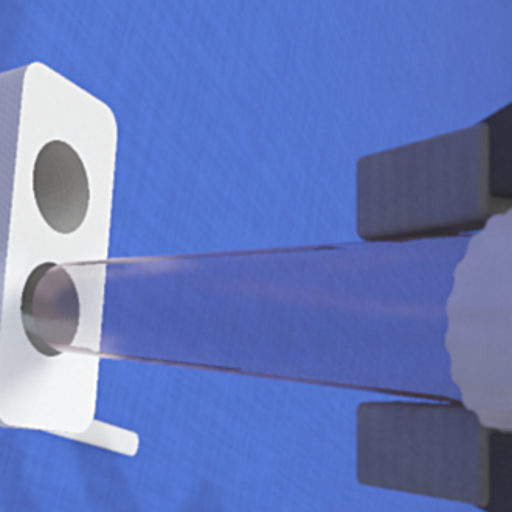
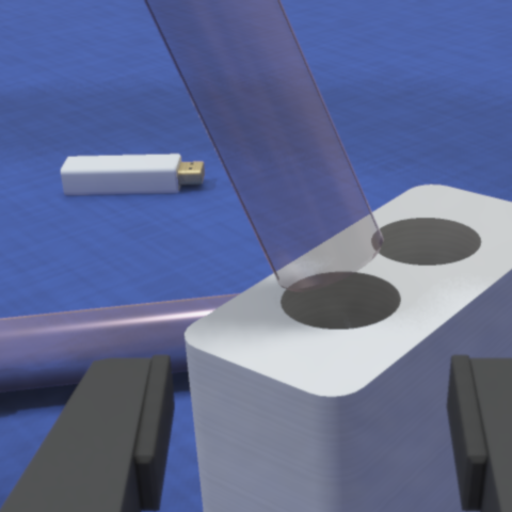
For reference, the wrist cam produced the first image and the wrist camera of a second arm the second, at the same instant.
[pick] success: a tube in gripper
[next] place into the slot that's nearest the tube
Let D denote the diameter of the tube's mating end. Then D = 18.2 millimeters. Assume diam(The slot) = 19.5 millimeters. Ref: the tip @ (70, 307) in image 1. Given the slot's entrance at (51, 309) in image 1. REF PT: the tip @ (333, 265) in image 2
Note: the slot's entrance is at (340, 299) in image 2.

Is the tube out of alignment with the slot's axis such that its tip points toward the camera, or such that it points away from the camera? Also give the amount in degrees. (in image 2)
toward, 8°

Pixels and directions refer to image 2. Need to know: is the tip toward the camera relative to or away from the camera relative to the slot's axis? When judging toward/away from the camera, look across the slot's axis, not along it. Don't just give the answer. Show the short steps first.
Image 2: tip at (333, 265), slot at (340, 299)
Image 1: tip at (70, 307), slot at (51, 309)
Let g be the gap along the axis, d the offset away from image 2's camera, and s the offset to the right in image 2
s ≈ -1.1 mm
In image 2 it looks 5.4 mm out along the axis: 0.88 g + 0.48 d = 5.4
In image 1 it looks -0.2 mm across the axis (down is positive): -0.91 d - 0.42 s = -0.2
Solving: g = 5.7 mm, d = 0.7 mm
=> away

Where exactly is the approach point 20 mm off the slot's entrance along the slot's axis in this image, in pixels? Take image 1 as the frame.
(134, 305)

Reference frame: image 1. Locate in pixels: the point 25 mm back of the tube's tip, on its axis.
(143, 309)

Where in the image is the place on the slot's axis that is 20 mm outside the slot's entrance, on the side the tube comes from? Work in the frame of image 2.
(337, 184)

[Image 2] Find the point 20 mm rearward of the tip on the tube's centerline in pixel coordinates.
(281, 152)

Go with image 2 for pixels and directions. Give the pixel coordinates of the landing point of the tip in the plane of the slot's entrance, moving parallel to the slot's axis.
(333, 297)

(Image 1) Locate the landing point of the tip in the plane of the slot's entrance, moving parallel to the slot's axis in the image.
(47, 308)
